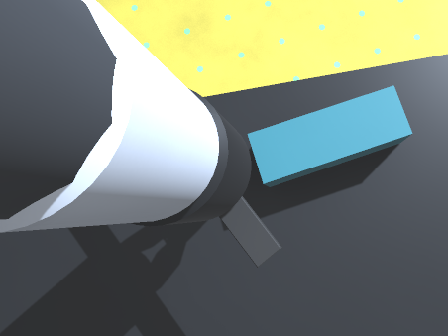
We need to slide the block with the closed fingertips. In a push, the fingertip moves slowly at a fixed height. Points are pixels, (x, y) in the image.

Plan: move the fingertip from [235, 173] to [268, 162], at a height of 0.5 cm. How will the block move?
It slides along with almost no turn.
